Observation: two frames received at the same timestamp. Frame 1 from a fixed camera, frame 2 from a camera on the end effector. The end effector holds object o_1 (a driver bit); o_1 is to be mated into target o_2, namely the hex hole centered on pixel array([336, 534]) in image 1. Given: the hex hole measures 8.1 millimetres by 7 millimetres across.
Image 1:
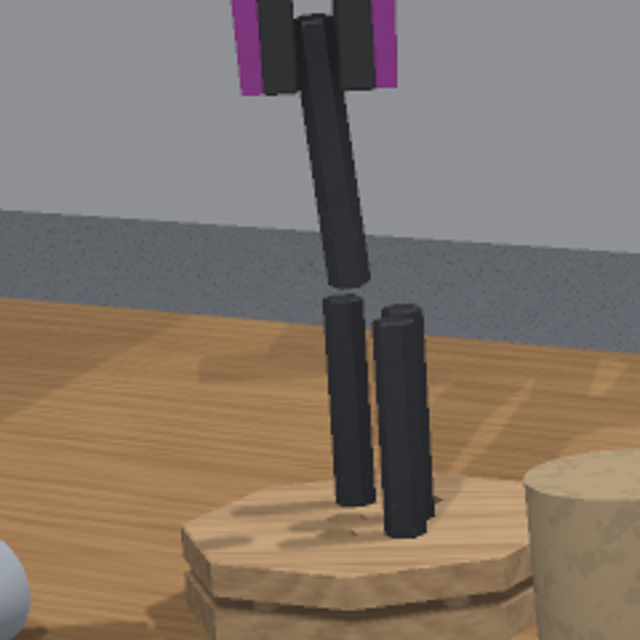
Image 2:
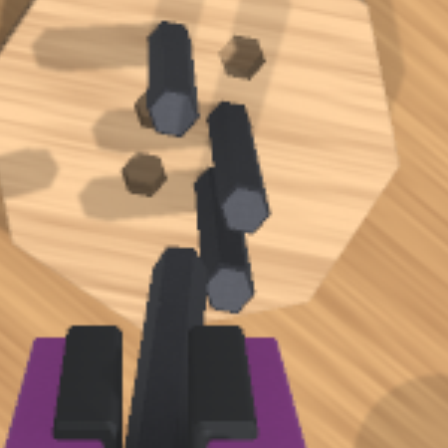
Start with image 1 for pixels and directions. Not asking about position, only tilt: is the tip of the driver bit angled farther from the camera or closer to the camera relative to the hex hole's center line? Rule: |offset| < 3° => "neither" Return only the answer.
farther
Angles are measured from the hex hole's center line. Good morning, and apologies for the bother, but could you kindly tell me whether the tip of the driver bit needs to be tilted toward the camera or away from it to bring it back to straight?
Toward
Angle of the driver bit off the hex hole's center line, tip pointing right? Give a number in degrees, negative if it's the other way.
5
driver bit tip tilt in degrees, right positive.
5
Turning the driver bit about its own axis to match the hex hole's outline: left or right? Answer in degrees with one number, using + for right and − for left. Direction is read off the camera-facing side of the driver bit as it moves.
-11
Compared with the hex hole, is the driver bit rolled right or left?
right
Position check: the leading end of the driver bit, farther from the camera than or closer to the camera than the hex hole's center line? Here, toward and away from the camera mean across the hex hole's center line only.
farther
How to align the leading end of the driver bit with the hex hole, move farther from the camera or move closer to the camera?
closer
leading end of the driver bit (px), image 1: (350, 284)
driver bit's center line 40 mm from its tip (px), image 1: (317, 61)
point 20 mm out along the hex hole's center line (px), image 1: (329, 425)
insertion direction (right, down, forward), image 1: [0.04, 0.97, 0.25]
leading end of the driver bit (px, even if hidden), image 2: (180, 268)
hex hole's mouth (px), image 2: (144, 174)
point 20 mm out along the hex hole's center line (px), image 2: (142, 220)
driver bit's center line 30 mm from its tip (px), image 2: (163, 410)
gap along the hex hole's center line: 44.3 mm
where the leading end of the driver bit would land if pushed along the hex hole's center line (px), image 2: (175, 156)
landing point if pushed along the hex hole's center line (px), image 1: (365, 528)
